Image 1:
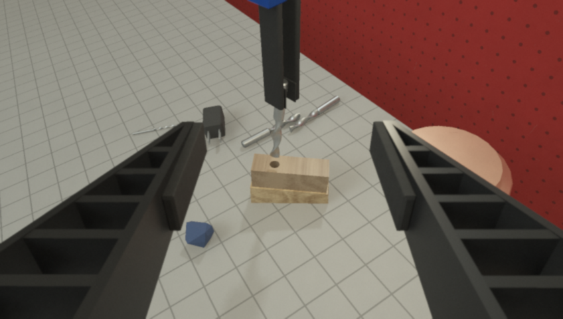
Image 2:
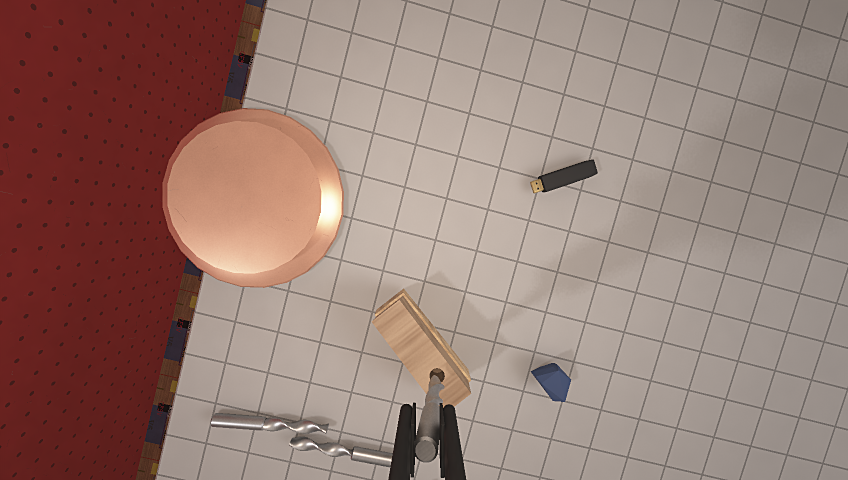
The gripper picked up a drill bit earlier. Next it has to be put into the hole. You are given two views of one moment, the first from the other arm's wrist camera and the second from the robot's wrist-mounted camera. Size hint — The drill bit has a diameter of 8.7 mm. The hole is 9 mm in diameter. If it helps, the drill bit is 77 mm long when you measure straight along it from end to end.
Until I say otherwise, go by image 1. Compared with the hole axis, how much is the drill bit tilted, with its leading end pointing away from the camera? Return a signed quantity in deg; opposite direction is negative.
0
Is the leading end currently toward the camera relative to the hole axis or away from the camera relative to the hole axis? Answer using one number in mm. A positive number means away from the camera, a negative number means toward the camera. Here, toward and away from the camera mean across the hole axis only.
-0.1
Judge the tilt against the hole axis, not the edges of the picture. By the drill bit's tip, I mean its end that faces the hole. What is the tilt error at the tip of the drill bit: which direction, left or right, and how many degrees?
Left, 4°
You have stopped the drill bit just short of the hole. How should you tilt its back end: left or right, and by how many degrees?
Left, 4°
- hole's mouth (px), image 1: x=274, y=164
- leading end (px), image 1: x=274, y=156
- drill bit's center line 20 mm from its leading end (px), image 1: x=276, y=139
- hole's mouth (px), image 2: x=437, y=375
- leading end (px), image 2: x=437, y=382
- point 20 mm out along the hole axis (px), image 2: x=437, y=388
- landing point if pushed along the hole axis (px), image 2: x=437, y=375
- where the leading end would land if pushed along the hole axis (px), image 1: x=274, y=164
